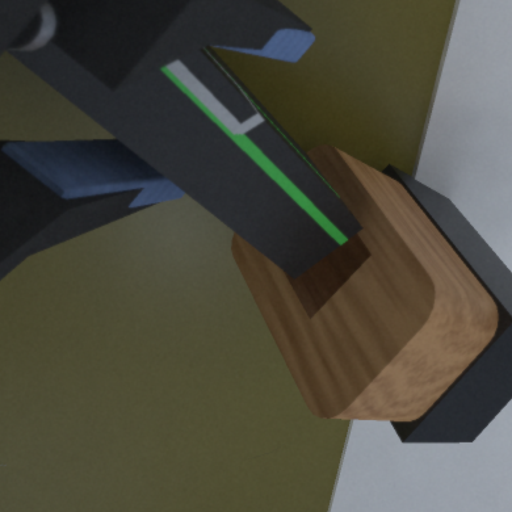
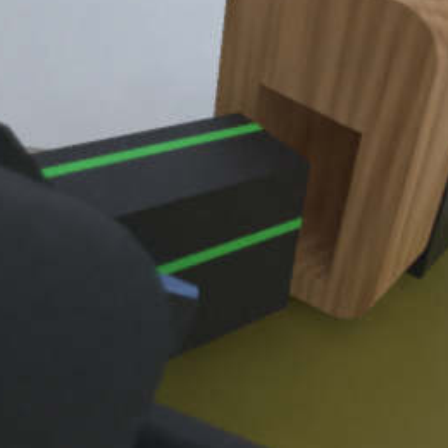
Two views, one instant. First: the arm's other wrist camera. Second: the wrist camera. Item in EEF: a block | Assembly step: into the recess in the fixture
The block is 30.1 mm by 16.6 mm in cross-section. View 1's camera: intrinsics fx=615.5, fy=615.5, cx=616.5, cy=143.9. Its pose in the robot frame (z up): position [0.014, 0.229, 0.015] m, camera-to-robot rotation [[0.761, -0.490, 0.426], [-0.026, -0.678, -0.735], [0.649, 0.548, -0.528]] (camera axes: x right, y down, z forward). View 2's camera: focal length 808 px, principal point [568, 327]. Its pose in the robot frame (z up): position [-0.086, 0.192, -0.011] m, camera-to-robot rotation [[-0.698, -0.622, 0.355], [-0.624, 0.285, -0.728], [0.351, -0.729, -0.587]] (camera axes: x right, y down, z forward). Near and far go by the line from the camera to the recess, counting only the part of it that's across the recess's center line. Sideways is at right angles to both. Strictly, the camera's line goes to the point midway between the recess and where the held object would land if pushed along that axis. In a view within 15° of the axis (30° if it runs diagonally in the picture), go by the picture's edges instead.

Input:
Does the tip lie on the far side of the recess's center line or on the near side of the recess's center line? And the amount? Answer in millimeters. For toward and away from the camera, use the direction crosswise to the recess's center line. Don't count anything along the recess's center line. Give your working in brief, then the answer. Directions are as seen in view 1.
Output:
View 1: tip at [301, 212], recess at [312, 239]
View 2: tip at [264, 214], recess at [295, 190]
Let g be the gap along the axis, d the offset away from view 1's camera, and s the offset downward in view 1
s ≈ -4.7 mm
In view 1 it looks 4.6 mm out along the axis: 0.76 g + 0.65 d + 0.01 s = 4.6
In view 2 it looks 0.2 mm across the axis (down is positive): 0.86 d + 0.52 s = 0.2
Solving: g = 3.5 mm, d = 3.1 mm
=> 3.1 mm to the far side
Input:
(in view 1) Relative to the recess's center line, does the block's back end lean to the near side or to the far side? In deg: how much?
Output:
7 deg to the near side
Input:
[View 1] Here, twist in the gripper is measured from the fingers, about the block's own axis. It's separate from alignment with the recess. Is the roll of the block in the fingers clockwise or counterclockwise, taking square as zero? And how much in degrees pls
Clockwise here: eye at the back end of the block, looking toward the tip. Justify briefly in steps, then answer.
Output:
Across its tip, its midline runs from [267, 236] to [333, 189]
Square in the fingers, that would run from [267, 235] to [334, 190]
So it's rolled about 2° counterclockwise
=> 2 deg counterclockwise
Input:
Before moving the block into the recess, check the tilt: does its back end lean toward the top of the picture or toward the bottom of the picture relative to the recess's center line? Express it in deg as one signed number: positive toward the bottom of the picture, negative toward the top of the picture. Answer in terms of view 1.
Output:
-16
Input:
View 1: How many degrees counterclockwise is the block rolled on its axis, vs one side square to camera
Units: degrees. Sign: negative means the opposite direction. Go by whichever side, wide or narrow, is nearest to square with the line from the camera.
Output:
-7
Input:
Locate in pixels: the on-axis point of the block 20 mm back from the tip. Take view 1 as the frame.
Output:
[248, 160]
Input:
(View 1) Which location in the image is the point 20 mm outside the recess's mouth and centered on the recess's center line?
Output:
[234, 212]
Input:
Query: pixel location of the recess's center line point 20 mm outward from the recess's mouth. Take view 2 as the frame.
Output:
[224, 241]
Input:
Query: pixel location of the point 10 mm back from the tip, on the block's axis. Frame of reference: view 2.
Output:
[215, 230]
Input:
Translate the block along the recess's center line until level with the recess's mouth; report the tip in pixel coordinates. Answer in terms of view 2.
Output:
[276, 206]
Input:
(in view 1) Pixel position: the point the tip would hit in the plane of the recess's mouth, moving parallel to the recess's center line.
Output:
[313, 216]
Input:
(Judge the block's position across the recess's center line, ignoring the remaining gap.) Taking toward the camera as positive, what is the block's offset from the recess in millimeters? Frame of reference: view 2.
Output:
-5.6 mm
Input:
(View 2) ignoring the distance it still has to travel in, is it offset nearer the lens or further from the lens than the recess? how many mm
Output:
further from the lens, 5.6 mm
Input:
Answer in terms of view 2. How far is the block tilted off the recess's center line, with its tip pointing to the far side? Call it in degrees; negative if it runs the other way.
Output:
-10
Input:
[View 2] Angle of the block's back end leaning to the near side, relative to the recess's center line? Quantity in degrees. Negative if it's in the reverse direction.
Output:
-10
